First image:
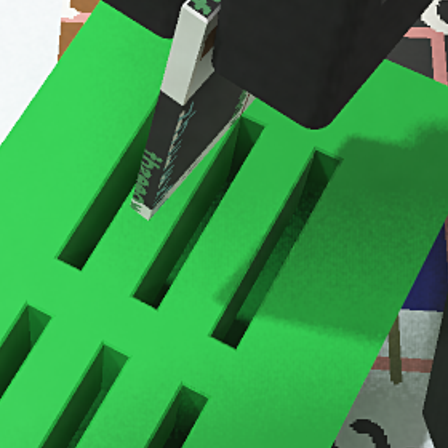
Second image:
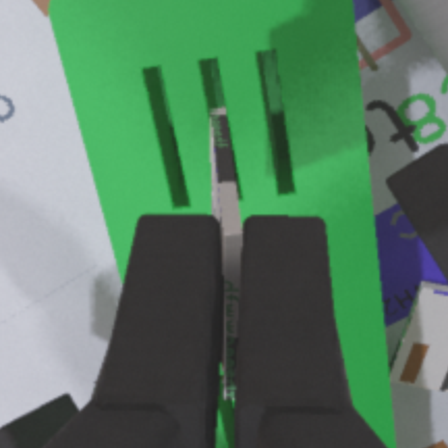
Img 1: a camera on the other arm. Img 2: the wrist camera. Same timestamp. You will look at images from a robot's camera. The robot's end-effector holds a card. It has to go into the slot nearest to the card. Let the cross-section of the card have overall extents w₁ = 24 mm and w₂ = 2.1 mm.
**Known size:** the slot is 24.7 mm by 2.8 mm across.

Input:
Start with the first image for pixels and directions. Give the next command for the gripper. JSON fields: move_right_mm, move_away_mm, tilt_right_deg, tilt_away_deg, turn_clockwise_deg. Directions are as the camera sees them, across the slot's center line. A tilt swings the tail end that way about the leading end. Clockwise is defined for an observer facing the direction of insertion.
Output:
{"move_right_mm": -0.2, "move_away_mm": 0.2, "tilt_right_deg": -5, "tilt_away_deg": 3, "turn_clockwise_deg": -9}
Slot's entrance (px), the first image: (201, 207)
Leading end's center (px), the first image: (218, 124)
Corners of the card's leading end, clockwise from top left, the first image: (283, 34), (301, 46), (148, 221), (129, 207)
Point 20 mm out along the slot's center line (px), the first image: (220, 100)
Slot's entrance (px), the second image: (221, 133)
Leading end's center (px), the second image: (218, 184)
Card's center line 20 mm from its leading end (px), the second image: (226, 262)
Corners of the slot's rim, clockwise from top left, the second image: (198, 60), (217, 58), (242, 199), (225, 201)
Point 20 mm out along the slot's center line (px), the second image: (215, 196)
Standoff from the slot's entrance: 1.63 cm
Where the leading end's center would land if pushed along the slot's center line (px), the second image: (223, 133)
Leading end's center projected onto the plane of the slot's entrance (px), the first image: (202, 209)
